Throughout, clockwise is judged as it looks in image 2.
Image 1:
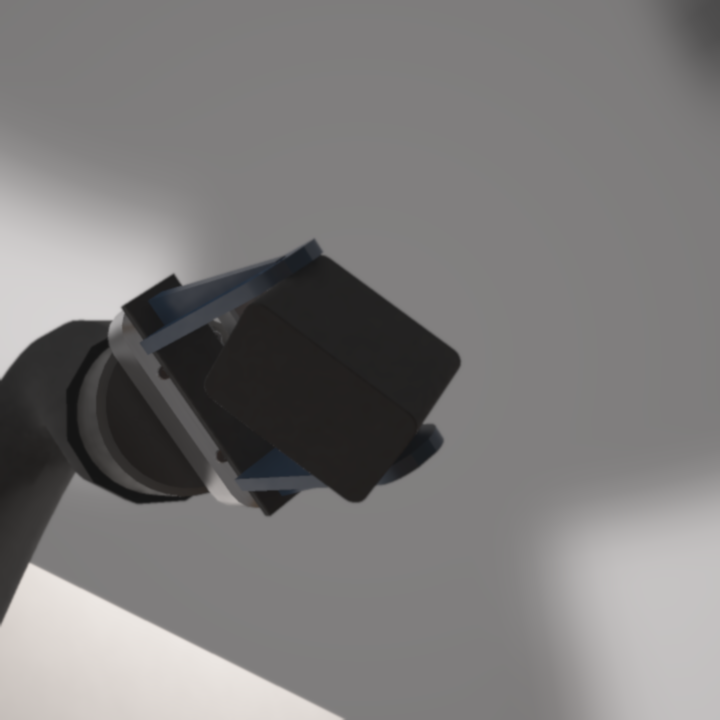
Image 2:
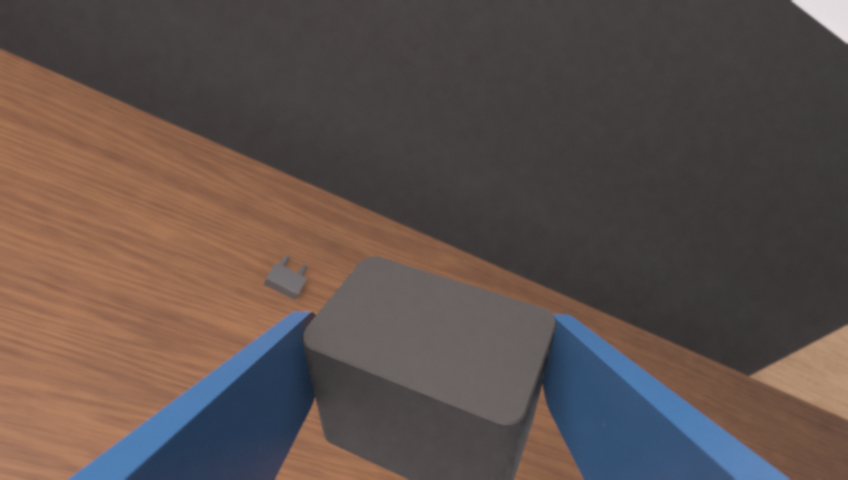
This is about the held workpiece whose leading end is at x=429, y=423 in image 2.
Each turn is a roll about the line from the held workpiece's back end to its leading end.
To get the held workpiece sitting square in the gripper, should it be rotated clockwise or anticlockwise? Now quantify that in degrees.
Anticlockwise, 24°
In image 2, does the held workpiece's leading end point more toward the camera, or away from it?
Away
